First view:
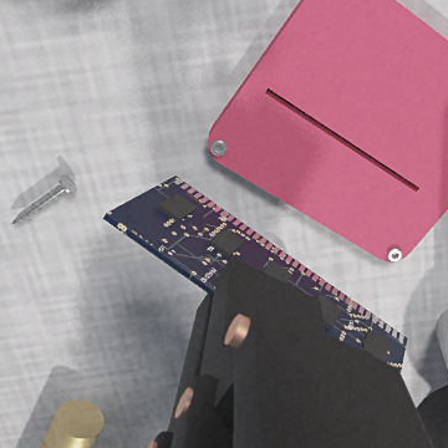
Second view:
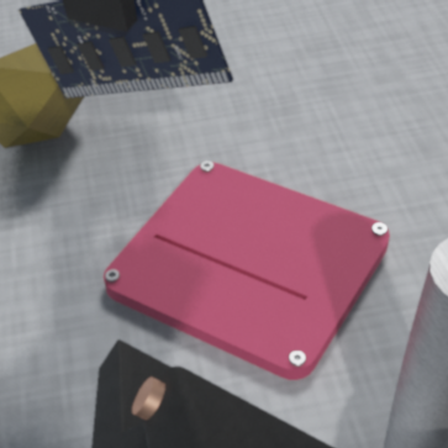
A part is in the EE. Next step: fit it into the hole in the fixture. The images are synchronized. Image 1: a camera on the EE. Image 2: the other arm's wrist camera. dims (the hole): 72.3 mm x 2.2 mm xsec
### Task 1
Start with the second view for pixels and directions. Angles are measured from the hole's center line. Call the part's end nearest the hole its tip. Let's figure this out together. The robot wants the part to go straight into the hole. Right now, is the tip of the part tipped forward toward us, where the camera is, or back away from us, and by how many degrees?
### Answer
Forward toward us, 12 degrees.
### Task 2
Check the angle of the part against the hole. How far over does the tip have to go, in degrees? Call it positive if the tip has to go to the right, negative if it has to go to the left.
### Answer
-17°
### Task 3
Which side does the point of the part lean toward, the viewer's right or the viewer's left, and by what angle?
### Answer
The viewer's right, 17°
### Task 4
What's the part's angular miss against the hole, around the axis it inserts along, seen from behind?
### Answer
4 degrees counterclockwise
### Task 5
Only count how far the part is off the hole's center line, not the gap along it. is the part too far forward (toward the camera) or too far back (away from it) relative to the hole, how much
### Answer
too far back, 4 mm
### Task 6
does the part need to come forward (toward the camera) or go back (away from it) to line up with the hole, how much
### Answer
forward, 4 mm
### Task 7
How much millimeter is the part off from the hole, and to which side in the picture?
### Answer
25 mm to the left
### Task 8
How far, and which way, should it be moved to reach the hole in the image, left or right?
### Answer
25 mm right
